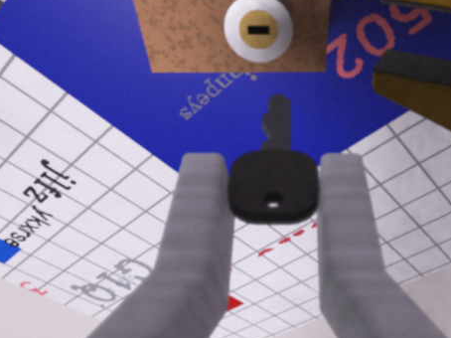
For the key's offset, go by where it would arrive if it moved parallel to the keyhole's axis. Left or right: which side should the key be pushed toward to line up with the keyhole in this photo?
left
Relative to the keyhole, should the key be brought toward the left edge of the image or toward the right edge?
It should be brought toward the left edge.
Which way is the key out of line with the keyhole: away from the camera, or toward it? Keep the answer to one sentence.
It is out of line toward the camera.
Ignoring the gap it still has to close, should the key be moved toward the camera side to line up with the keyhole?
No
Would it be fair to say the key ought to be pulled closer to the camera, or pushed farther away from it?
pushed
